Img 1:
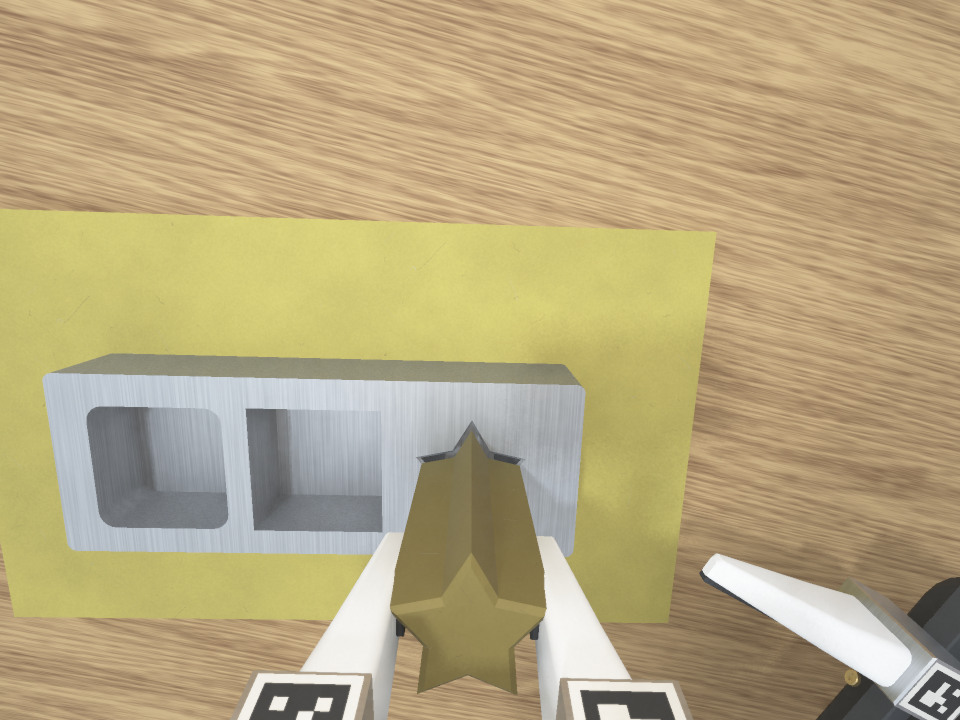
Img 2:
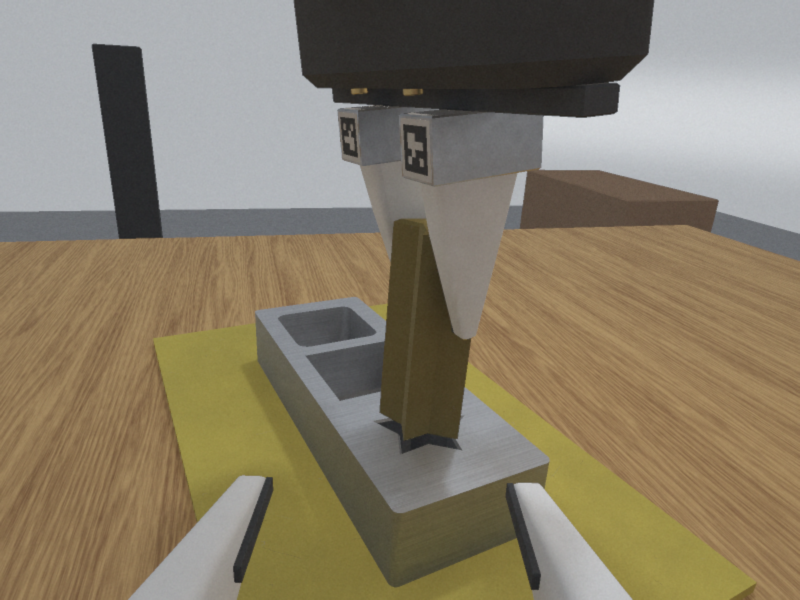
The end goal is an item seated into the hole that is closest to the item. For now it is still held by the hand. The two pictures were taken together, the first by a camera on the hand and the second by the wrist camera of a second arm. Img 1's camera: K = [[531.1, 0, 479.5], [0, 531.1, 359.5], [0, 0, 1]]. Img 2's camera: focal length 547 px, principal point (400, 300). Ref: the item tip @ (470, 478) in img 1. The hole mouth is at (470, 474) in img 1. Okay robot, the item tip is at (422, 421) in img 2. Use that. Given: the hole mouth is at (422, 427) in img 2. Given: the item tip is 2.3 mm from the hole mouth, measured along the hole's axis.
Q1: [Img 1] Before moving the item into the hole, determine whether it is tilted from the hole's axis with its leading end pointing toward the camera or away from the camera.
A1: away
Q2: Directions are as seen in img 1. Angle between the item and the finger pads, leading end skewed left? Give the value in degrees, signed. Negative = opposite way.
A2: +1
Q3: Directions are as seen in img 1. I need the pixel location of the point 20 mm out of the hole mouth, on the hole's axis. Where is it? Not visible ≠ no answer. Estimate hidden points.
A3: (470, 504)
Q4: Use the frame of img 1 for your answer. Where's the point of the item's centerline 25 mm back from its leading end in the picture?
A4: (470, 513)
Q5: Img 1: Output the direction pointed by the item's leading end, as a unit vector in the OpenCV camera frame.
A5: [-0.01, -0.18, 0.98]
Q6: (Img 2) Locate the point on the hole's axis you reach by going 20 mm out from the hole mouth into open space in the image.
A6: (425, 380)
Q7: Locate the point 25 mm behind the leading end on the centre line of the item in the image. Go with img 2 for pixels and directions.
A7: (429, 361)
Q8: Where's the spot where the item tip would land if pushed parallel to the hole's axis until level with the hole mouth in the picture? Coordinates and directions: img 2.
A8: (422, 426)
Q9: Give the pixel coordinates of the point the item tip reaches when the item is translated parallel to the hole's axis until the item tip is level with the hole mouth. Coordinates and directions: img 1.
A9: (470, 474)
